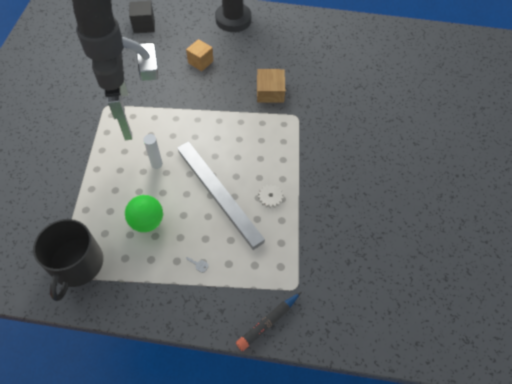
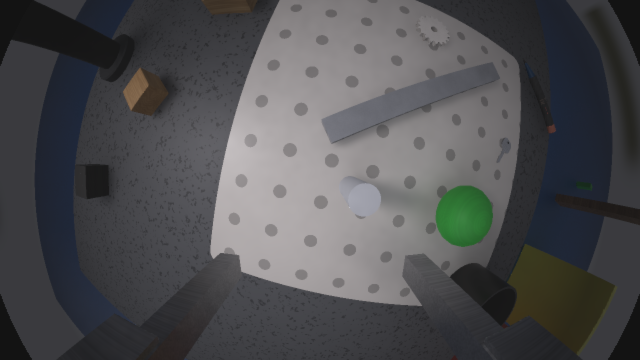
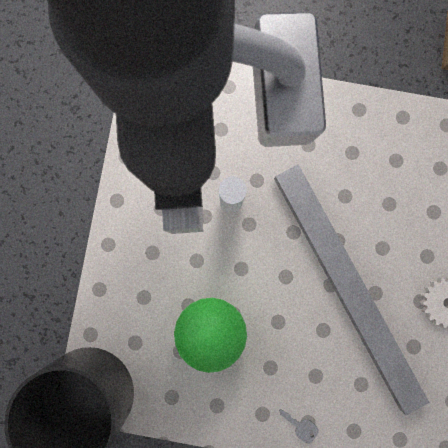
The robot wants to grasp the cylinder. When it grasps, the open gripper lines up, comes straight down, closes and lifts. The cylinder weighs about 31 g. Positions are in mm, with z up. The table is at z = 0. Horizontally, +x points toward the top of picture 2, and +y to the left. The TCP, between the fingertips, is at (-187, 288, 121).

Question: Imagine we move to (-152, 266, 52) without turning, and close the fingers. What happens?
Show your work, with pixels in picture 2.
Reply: Open fingertips: (293, 189) and (400, 189)
Their height above the table: 52 mm
Way in: clear.
The fingers overlap it by 30 mm from their tips.
Width at the pads: 25 mm
Once gripped, the pads press on it head-on.
Weight: about 31 g
Center of mass: (355, 192), 4 mm horizontally from the middle of where it's gripped
The pads can hold that.
Answer: It's held firmly, and lifts cleanly.

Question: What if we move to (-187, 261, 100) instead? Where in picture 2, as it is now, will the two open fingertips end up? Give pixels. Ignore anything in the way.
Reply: (292, 252) and (427, 247)

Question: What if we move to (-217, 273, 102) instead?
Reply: (277, 291) and (407, 287)

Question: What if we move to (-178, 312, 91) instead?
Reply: (223, 231) and (354, 235)

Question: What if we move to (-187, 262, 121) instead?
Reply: (285, 268) and (440, 260)

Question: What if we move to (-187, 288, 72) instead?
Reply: (263, 236) and (381, 237)

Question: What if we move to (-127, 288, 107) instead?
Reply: (243, 157) and (401, 157)

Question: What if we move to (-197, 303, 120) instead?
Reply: (221, 276) and (375, 282)

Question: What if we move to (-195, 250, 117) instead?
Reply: (308, 277) and (451, 266)
